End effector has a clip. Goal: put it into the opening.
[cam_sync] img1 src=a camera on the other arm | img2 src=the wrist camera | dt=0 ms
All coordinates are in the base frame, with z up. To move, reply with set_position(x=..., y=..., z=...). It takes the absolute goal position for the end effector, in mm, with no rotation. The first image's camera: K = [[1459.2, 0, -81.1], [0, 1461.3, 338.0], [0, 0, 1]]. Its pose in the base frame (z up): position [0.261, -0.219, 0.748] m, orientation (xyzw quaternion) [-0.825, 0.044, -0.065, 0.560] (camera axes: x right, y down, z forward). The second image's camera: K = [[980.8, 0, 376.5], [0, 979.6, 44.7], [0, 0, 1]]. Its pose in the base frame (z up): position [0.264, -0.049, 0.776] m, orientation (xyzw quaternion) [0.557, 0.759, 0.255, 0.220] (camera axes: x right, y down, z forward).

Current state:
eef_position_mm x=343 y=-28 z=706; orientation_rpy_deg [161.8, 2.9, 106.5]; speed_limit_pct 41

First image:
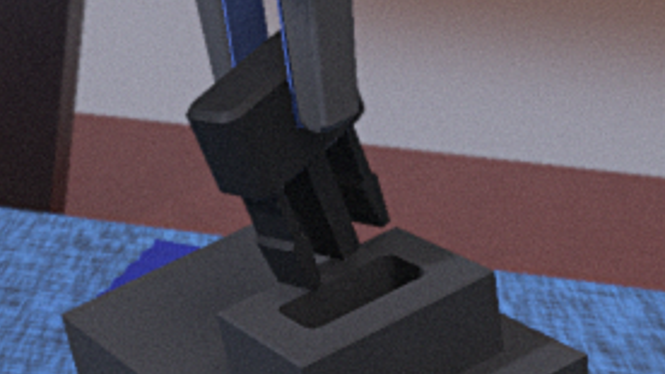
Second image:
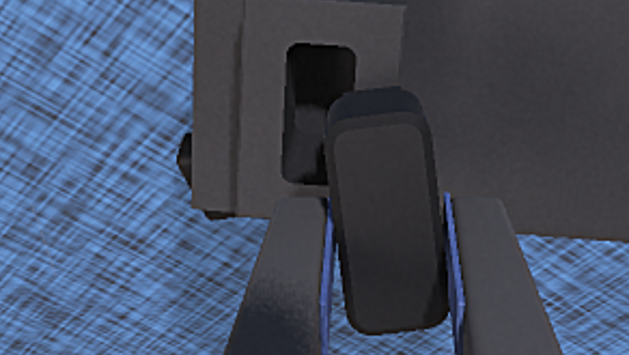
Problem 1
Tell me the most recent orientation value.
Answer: [161.8, 2.9, 106.5]
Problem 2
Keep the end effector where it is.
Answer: set_position(x=343, y=-28, z=706)
